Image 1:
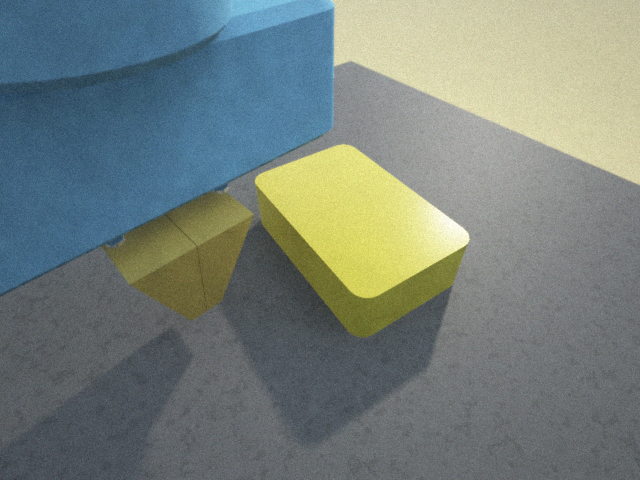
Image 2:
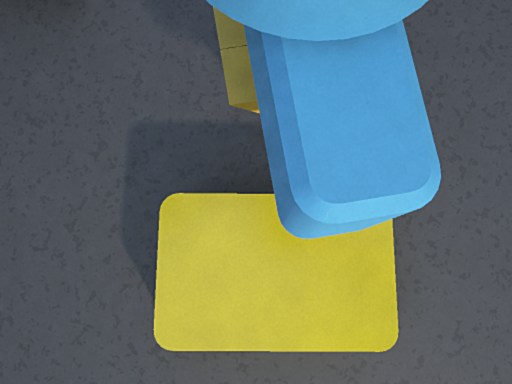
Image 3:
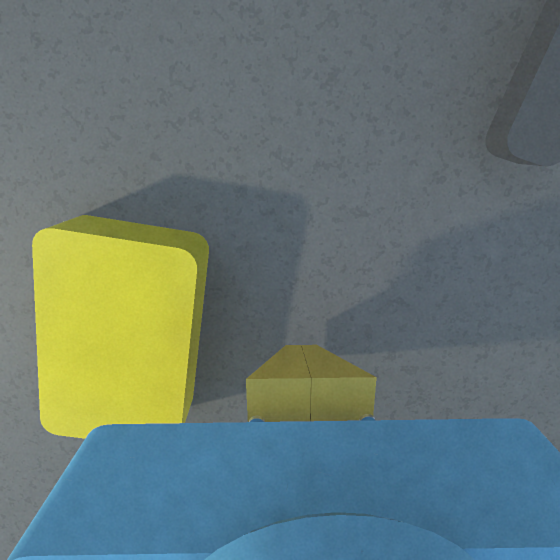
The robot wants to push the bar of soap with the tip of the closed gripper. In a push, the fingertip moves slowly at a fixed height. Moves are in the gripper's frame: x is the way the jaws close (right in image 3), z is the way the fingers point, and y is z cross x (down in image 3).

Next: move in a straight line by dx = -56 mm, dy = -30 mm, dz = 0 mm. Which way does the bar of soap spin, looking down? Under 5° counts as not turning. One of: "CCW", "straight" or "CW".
CCW

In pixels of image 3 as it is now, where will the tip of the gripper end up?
(168, 301)

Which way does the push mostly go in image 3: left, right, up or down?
left

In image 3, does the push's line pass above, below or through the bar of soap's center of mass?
Above it
